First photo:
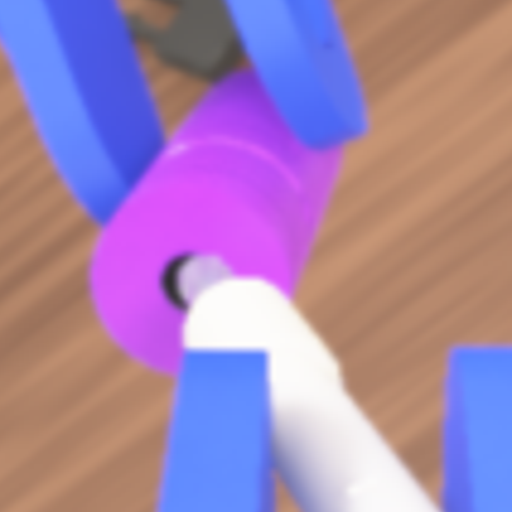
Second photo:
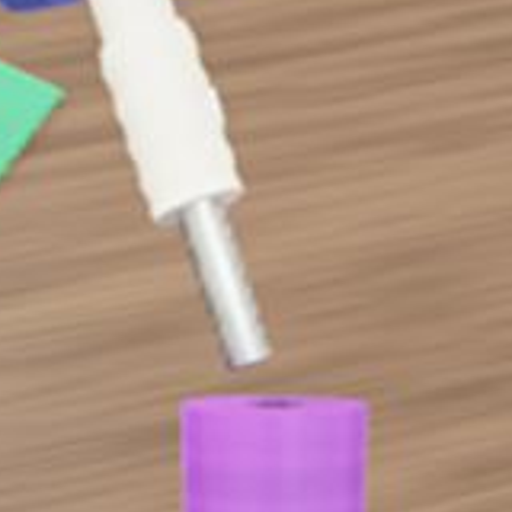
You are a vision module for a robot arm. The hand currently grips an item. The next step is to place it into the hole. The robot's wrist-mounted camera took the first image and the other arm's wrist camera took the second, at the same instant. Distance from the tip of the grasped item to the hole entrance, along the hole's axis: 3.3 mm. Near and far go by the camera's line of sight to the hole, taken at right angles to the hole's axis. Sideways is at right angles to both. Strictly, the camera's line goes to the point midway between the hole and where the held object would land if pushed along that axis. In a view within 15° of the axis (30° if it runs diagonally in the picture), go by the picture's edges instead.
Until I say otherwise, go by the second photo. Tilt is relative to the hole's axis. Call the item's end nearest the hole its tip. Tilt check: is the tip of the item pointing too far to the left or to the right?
right

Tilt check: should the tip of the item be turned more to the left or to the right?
left

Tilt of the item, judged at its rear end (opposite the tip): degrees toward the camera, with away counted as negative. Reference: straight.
-8°

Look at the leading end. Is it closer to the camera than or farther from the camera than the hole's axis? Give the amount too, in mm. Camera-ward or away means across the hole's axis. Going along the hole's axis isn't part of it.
Closer, 0.6 mm
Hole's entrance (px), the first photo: (190, 282)
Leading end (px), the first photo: (203, 279)
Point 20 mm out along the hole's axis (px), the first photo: (140, 374)
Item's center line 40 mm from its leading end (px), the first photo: (351, 488)
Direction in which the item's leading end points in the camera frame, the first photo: [-0.24, -0.30, 0.92]
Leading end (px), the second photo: (250, 364)
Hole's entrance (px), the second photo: (274, 404)
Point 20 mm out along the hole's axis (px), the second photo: (275, 139)
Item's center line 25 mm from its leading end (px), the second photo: (146, 50)
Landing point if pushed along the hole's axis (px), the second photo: (250, 405)
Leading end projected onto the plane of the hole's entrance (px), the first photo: (210, 266)
